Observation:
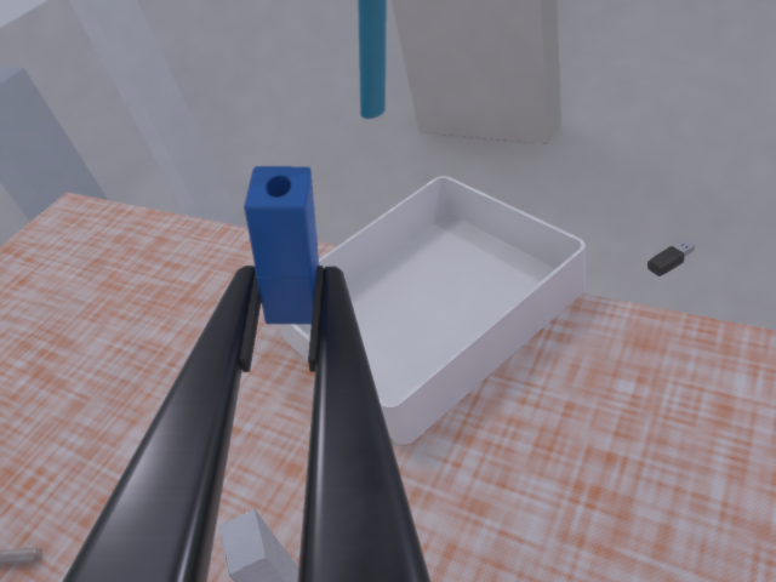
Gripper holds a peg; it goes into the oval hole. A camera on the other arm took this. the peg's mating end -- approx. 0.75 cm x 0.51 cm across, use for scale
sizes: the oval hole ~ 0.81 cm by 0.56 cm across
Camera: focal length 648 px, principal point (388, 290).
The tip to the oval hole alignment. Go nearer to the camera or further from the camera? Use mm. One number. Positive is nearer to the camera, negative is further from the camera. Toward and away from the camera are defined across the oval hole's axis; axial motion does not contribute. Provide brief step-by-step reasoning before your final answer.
Tip at (372, 110), oval hole at (278, 185)
Gap along the axis ≈ 10.7 mm
Pushed straight in, it lands at (373, 151)
Its miss has a component of 30.1 px further from the camera
Scale that way ≈ 2.48 px/mm
Offset = 30.1 / 2.48 = 12.1 mm
=> 12.1

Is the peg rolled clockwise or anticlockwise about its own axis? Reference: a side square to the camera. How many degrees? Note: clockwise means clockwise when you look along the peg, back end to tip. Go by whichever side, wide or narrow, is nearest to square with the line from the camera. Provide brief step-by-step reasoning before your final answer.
Across its tip, its midline runs from (363, 107) to (382, 113)
Square to the camera, that would run from (361, 110) to (383, 110)
So it's rolled about 31° clockwise
=> 31 deg clockwise

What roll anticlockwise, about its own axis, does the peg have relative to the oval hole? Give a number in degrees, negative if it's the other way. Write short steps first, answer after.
Across its tip, its midline runs from (363, 107) to (382, 113)
Matched to the oval hole, that would run from (361, 110) to (383, 110)
So it's rolled about 31° clockwise
=> -31

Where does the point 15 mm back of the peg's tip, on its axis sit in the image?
(372, 47)

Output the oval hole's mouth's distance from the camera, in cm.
14.9 cm

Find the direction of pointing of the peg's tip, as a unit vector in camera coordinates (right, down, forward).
[-0.01, 0.70, 0.71]
